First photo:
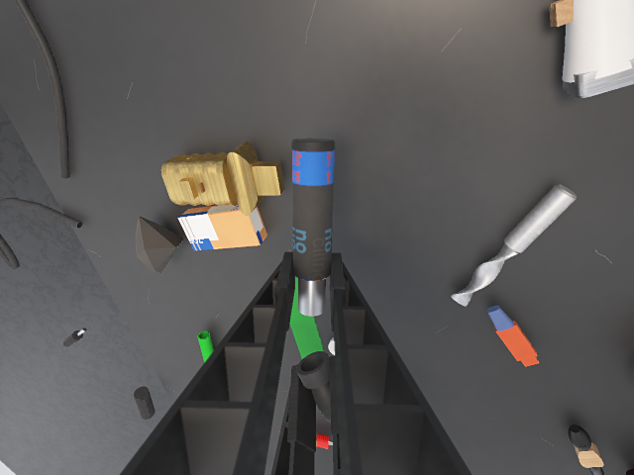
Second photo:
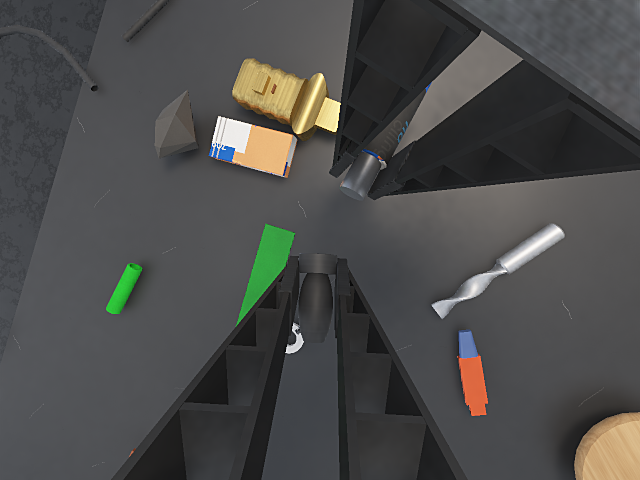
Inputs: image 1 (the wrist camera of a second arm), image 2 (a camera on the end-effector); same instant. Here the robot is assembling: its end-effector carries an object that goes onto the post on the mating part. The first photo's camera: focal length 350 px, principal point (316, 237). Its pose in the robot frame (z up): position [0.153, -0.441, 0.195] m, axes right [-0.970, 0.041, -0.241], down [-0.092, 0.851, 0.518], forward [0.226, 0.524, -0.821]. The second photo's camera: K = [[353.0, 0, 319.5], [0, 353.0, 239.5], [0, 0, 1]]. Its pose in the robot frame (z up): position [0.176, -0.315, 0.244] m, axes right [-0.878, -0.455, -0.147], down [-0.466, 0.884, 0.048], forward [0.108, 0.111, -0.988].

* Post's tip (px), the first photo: (311, 308)
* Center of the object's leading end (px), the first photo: (312, 362)
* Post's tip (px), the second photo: (351, 193)
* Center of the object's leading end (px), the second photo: (318, 254)
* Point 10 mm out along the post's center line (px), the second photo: (341, 211)
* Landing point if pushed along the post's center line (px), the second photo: (350, 194)
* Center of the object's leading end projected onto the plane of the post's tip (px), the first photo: (312, 306)
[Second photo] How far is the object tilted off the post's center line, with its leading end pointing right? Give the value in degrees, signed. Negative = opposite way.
-25
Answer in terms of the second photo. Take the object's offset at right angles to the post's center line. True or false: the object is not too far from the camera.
False
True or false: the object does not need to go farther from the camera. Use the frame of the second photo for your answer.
True
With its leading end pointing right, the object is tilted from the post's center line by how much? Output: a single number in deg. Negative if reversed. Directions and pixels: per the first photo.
-25
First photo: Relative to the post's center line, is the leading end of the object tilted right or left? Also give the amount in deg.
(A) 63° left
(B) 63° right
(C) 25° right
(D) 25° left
D
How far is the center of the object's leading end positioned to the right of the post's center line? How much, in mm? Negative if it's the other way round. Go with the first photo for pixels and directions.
0.5
